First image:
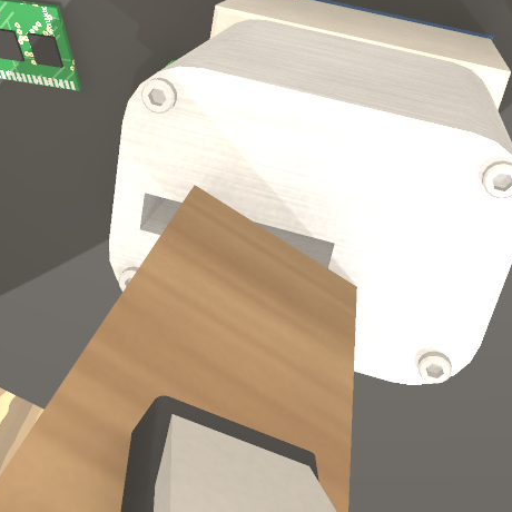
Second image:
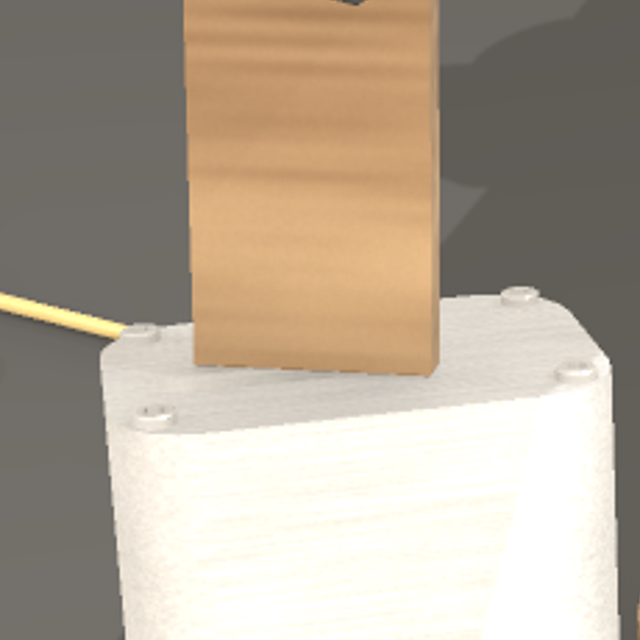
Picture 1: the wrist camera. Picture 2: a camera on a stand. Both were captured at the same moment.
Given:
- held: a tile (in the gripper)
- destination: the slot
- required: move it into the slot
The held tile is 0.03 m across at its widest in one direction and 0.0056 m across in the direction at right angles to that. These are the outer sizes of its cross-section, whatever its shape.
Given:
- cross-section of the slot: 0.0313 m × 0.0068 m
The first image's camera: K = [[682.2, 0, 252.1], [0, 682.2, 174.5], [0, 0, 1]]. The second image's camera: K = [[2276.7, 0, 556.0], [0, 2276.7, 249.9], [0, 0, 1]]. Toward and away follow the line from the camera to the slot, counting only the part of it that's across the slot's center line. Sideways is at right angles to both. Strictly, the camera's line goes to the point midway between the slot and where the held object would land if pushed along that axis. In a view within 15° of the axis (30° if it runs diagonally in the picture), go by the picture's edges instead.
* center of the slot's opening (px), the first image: [234, 236]
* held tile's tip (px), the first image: [267, 248]
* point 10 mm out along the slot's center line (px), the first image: [218, 265]
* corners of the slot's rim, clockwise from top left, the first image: [144, 192], [334, 243], [325, 280], [139, 229]
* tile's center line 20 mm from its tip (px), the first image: [245, 316]
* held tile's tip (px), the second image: [317, 364]
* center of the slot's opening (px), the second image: [272, 375]
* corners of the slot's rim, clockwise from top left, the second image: [143, 380], [392, 354], [400, 370], [146, 397]
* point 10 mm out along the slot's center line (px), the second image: [266, 298]
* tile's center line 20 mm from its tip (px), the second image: [314, 208]
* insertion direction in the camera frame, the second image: [0.03, 0.96, 0.27]
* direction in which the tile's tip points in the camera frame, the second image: [-0.01, 0.97, 0.24]
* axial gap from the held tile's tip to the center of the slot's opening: 0.8 mm
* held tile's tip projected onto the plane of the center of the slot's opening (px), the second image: [317, 371]
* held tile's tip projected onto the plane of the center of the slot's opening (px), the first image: [268, 246]
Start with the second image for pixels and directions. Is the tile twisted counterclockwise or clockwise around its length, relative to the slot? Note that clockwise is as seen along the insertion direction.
clockwise
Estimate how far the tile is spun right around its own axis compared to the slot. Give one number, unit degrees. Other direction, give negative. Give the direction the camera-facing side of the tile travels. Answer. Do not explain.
-21
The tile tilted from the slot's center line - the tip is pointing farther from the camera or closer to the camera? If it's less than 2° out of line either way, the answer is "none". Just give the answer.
none
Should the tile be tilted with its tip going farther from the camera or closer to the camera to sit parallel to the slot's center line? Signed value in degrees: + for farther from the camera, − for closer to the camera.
1
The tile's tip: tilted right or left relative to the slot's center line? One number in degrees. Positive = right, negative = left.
-3
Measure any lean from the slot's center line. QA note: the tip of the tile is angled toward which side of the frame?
Left
